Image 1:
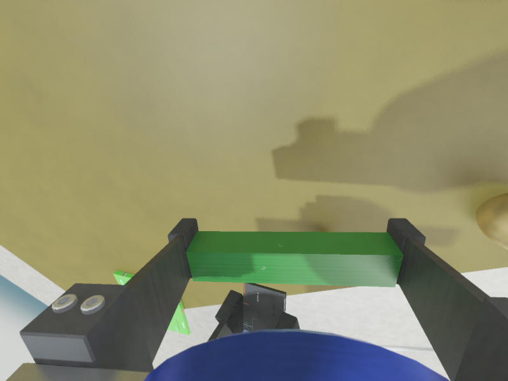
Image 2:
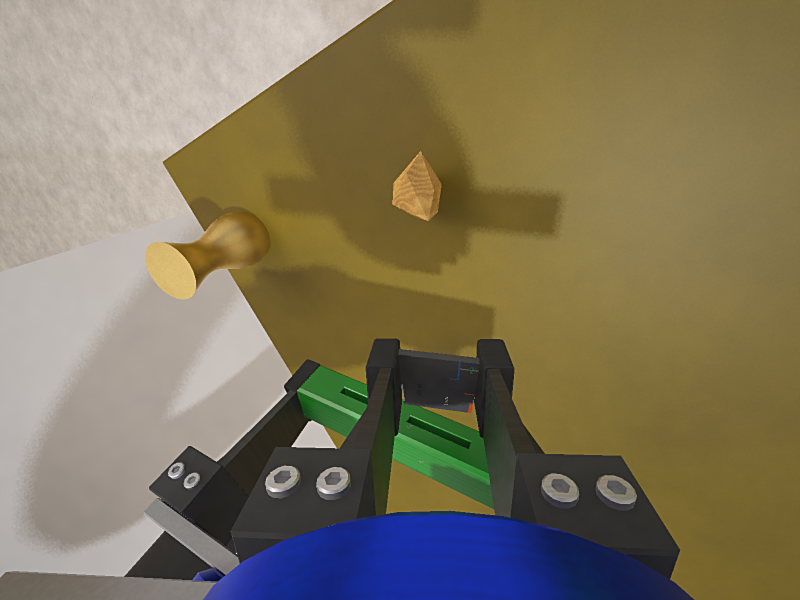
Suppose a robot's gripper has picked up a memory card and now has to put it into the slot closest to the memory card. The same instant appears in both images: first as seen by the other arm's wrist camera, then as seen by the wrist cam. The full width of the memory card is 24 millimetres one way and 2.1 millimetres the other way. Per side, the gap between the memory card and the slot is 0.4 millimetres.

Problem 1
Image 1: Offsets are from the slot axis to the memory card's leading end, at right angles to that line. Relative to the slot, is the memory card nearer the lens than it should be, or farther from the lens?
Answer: Farther

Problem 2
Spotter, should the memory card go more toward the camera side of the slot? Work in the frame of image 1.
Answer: Yes

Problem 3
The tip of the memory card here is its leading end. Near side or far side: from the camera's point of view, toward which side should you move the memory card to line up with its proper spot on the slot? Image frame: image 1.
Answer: Near side

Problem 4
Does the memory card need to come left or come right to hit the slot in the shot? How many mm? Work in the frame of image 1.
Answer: Left, 2 mm

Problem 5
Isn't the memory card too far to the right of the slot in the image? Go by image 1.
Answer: Yes

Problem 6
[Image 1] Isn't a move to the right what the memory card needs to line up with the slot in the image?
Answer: No

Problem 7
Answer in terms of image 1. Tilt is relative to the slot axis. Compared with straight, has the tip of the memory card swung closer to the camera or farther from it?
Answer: farther

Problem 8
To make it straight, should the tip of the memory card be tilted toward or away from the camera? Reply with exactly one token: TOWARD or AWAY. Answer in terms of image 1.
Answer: TOWARD

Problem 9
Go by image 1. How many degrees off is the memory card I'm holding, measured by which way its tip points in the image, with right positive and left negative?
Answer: 4°
